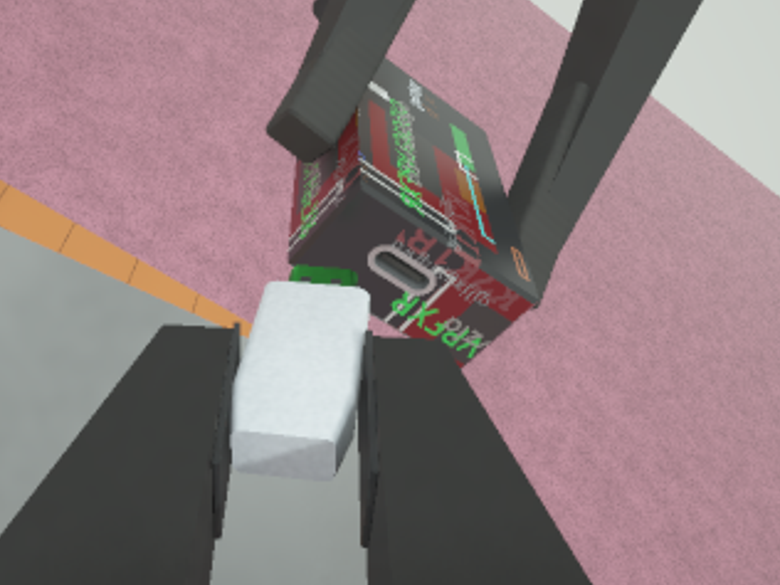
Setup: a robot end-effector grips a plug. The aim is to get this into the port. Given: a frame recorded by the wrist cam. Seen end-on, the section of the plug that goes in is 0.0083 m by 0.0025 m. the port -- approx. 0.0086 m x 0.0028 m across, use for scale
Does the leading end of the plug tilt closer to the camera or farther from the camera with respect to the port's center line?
Farther

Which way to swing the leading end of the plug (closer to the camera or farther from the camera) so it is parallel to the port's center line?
Closer

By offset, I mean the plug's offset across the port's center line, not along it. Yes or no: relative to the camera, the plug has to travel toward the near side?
No

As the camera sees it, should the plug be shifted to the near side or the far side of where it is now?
the far side

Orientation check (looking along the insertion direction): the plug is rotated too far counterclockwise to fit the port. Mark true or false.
True

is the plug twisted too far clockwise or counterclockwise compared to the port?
counterclockwise

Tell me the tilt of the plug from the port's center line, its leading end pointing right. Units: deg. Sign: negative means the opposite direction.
6

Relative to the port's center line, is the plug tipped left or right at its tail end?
Left

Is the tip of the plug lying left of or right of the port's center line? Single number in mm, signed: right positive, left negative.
-9.9

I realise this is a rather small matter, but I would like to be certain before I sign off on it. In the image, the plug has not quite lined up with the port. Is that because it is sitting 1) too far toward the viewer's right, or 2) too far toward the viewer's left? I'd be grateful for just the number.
2

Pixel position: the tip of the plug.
(324, 274)

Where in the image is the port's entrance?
(401, 270)

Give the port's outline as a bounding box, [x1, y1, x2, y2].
[374, 250, 429, 290]

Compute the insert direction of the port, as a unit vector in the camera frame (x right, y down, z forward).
[0.04, -0.58, 0.82]

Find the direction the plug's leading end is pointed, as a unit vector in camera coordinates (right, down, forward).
[0.15, -0.52, 0.84]

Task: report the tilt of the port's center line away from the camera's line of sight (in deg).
35°

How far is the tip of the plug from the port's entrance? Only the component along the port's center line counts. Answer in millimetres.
7.5 mm

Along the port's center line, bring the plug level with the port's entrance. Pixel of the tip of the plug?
(325, 241)

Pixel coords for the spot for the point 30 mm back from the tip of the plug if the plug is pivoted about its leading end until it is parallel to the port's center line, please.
(319, 458)
